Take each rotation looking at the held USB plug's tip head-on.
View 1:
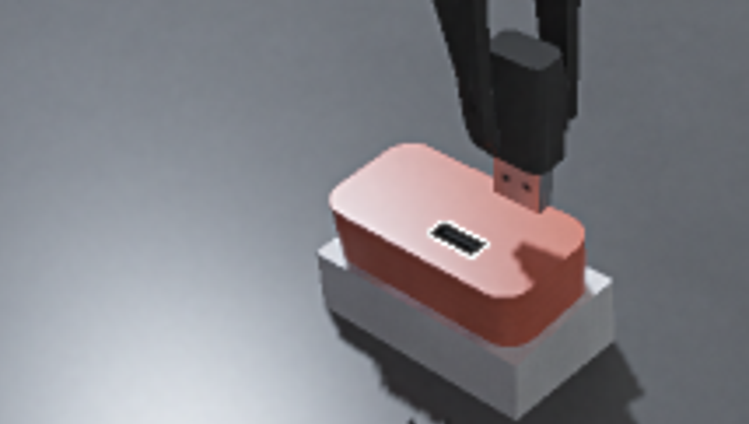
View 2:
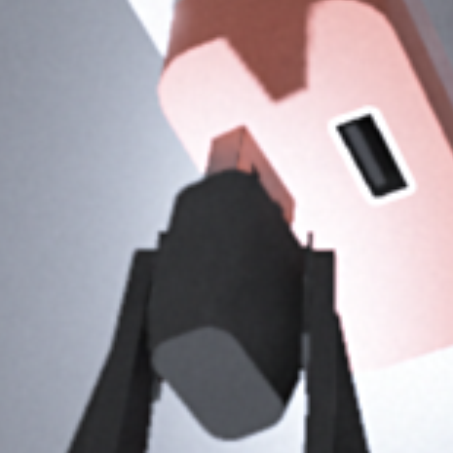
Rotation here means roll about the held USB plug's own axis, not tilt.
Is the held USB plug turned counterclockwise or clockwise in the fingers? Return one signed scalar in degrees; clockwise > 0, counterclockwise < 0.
27

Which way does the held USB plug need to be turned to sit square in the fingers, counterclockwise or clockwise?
Counterclockwise
